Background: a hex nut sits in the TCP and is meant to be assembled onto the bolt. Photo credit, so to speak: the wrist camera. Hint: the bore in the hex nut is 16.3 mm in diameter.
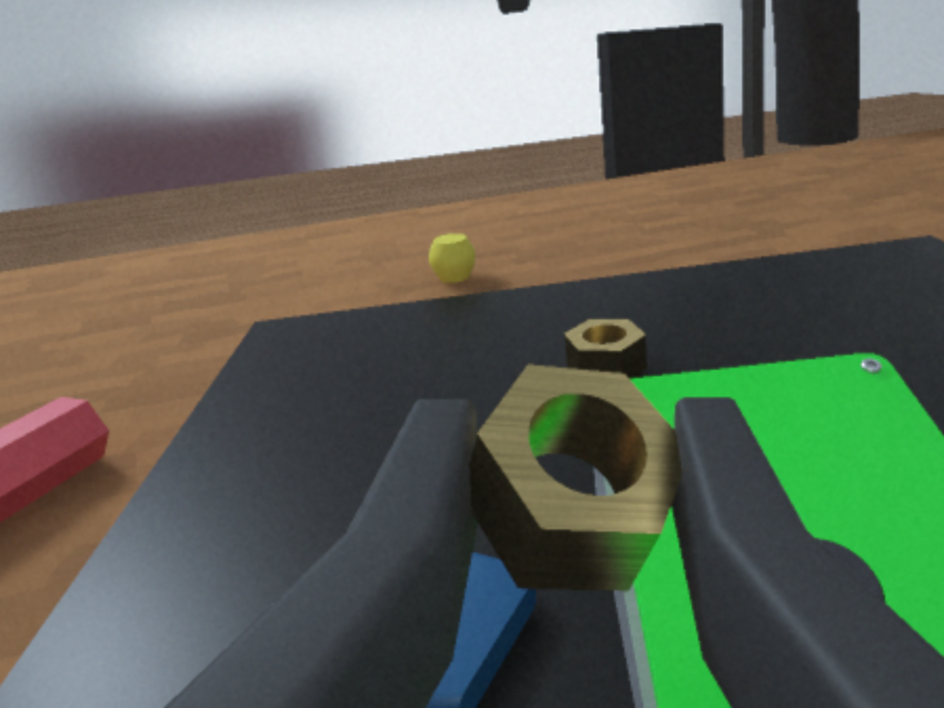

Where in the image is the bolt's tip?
(826, 585)
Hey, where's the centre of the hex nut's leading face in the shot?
(563, 501)
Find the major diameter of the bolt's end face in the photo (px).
120 px
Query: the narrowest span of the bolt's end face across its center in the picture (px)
89 px
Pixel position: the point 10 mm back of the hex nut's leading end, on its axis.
(581, 457)
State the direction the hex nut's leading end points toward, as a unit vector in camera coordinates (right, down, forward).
[-0.24, 0.80, 0.54]
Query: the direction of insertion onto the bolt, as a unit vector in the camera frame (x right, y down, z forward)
[0.05, 0.86, 0.51]
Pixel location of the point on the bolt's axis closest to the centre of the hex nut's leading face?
(835, 546)
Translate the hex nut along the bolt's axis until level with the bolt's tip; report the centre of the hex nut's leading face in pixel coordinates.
(566, 539)
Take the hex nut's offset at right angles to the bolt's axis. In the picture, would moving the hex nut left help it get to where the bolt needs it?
No
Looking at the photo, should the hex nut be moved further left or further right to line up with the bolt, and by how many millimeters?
Further right, 37 mm
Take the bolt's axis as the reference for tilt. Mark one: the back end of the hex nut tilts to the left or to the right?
right
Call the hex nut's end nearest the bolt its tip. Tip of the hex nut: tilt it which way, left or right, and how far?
17.4° to the right
